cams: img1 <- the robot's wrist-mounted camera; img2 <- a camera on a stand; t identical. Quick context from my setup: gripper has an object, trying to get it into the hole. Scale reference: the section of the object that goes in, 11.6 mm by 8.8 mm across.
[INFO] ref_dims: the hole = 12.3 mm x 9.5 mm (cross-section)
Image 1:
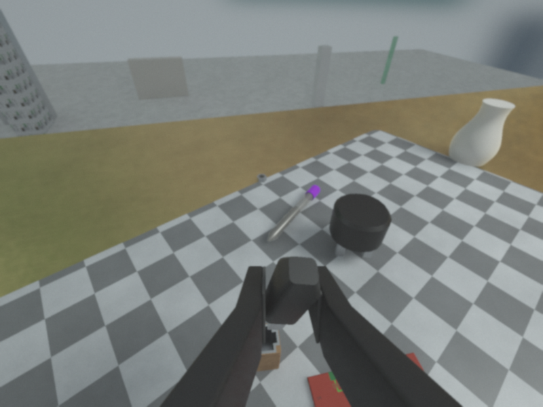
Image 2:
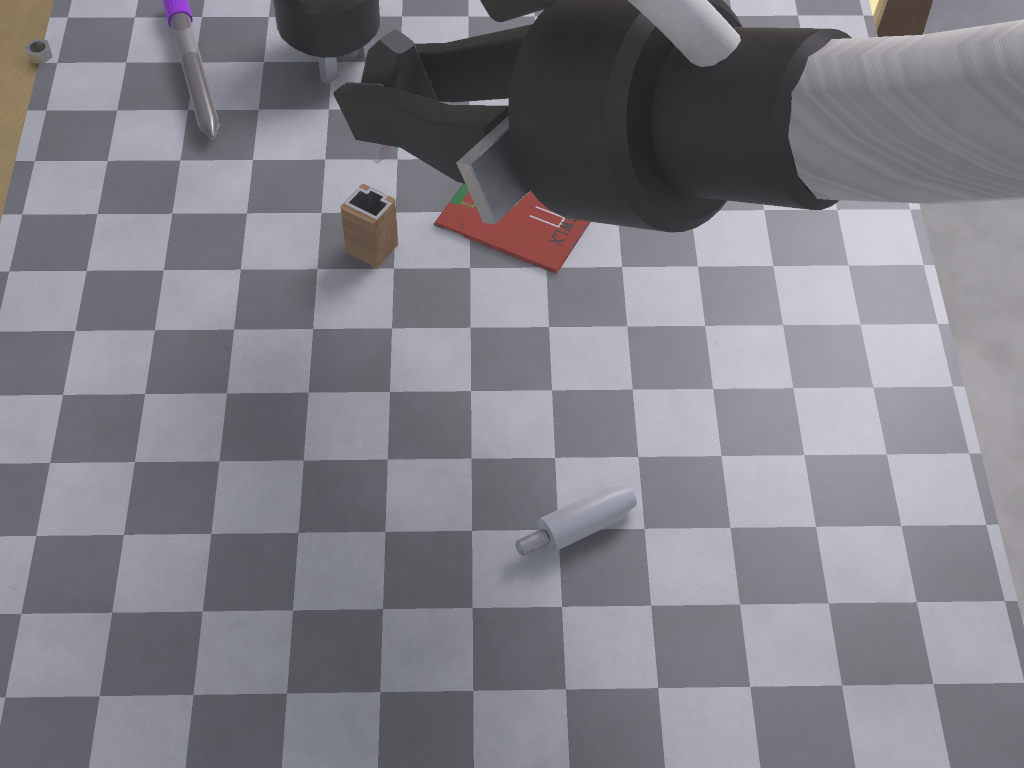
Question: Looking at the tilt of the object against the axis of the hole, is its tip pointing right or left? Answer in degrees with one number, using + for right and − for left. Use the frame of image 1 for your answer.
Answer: -9
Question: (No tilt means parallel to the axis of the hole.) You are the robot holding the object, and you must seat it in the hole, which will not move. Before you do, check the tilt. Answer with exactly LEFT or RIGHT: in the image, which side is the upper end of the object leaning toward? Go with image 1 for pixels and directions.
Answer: RIGHT
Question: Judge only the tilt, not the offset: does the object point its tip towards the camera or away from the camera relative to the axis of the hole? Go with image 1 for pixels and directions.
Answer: Away
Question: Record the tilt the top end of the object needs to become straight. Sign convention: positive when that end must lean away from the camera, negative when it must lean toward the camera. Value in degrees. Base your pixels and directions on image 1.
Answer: 10°
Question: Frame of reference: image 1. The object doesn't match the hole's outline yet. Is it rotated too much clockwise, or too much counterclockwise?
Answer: It's rotated too much clockwise.
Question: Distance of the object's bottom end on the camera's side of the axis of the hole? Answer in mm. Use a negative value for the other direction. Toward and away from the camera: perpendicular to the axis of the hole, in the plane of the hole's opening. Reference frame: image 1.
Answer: 0
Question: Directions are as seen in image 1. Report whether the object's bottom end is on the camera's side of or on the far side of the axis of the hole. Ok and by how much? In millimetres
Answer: 0 mm
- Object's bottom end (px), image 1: (274, 316)
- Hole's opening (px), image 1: (265, 338)
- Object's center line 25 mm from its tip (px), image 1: (285, 298)
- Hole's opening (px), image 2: (368, 203)
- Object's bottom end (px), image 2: (370, 150)
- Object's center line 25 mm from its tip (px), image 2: (383, 99)
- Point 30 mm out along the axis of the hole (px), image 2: (362, 144)
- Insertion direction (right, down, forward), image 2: [-0.02, 0.59, 0.81]
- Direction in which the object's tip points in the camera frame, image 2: [-0.25, 0.58, 0.78]
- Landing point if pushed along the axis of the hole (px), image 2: (374, 197)
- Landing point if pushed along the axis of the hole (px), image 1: (273, 337)
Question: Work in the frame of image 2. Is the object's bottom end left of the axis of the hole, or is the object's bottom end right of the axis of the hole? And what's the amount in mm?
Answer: 3 mm right
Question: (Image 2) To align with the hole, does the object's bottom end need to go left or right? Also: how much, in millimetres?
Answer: 3 mm left
